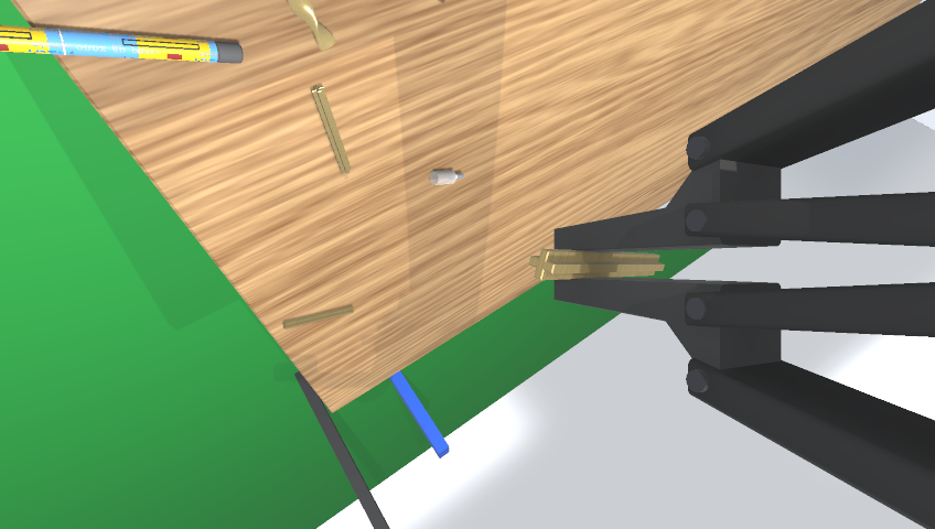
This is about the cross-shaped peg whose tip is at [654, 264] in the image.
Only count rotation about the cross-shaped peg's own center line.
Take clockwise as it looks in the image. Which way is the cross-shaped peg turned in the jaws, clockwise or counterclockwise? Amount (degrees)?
18° clockwise

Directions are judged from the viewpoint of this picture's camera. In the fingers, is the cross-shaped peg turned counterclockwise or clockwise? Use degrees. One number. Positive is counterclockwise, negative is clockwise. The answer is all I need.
-18

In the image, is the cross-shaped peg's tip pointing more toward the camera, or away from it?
away
